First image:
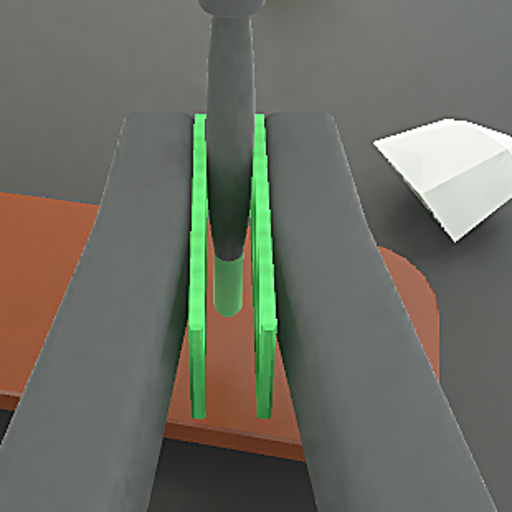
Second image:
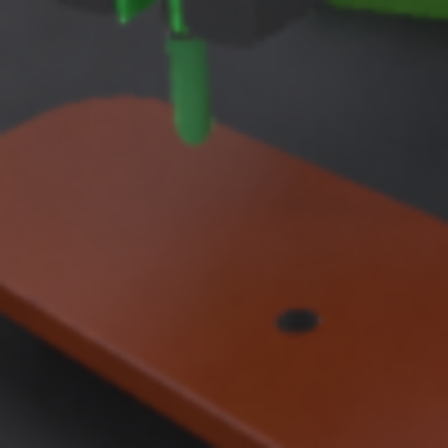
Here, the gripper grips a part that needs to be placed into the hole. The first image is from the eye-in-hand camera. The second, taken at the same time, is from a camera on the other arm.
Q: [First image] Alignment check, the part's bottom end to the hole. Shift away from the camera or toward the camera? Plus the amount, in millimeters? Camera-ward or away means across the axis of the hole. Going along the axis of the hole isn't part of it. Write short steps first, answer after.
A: The first image: tip at (228, 309), hole at (93, 272)
The second image: tip at (195, 138), hole at (297, 321)
Let g be the gap along the axis, d the offset away from the first image's camera, and s the offset to the right in the first image
s ≈ 20.1 mm
In the first image it looks -7.9 mm out along the axis: 0.66 g + 0.75 d - 0.07 s = -7.9
In the second image it looks 20.2 mm out along the axis: 0.82 g - 0.5 d + 0.29 s = 20.2
Solving: g = 8.0 mm, d = -15.7 mm
Final answer: Away, 15.7 mm

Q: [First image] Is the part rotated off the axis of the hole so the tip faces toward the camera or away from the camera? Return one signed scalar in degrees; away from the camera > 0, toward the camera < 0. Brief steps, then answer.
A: If it were straight, the part would be seen about 39° from end-on
It's seen about 37° from end-on
Its upper end leans 39 - 37 = 2° toward the camera, so its tip points away from the camera
Final answer: +2

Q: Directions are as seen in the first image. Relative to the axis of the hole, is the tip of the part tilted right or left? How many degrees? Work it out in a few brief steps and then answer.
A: Tip at (228, 309)
50 mm back along its center line: (230, 32)
If it were straight, that would be at (230, 26)
The difference has a component of 0.8 px left
At about 8.72 px/mm, that's 0.8 / 8.72 = 0.1 mm
Its upper end leans asin(0.1 / 50) = 0° that way
Final answer: 0 deg
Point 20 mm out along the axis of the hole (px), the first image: (83, 183)
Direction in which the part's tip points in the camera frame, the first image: [0.00, 0.80, 0.60]
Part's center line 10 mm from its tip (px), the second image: (187, 57)
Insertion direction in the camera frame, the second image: [0.11, 0.93, 0.34]
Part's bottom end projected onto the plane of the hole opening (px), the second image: (202, 201)
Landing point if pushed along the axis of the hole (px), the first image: (227, 344)

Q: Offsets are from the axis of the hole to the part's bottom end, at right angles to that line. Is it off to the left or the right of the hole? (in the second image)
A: left

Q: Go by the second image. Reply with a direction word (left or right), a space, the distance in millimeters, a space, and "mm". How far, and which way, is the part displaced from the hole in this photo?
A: left 8.8 mm
